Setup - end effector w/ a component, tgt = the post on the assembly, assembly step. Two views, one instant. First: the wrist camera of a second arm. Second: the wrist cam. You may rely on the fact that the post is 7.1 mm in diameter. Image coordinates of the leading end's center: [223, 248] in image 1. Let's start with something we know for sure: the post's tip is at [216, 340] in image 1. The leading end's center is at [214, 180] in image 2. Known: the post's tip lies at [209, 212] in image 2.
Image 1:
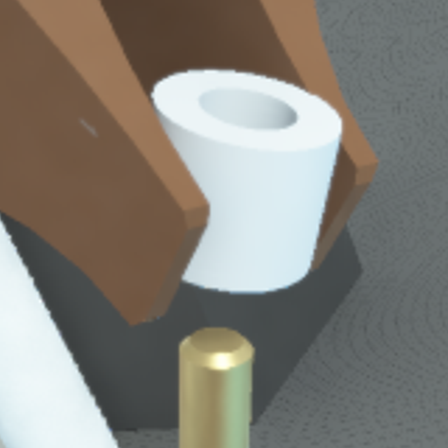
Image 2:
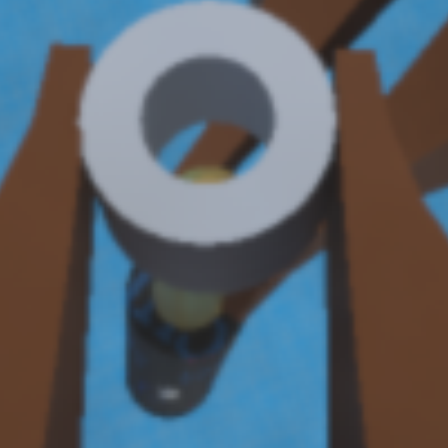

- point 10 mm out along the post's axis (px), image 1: [219, 243]
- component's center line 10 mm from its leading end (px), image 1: [241, 143]
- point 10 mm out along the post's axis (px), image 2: [214, 188]
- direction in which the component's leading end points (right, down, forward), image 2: [-0.01, 0.40, 0.92]
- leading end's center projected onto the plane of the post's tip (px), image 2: [209, 204]
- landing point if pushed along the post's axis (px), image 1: [220, 342]
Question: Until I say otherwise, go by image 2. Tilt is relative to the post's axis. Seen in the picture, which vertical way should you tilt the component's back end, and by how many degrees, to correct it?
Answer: Down, 6.7°
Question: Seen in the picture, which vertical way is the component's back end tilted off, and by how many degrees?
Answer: Up, 6.7°
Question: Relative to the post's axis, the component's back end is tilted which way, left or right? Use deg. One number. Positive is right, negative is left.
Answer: -4.6
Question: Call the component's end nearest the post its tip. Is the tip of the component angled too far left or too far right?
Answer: Too far right
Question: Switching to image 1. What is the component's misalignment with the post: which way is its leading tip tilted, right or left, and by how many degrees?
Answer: Left, 7.8 degrees
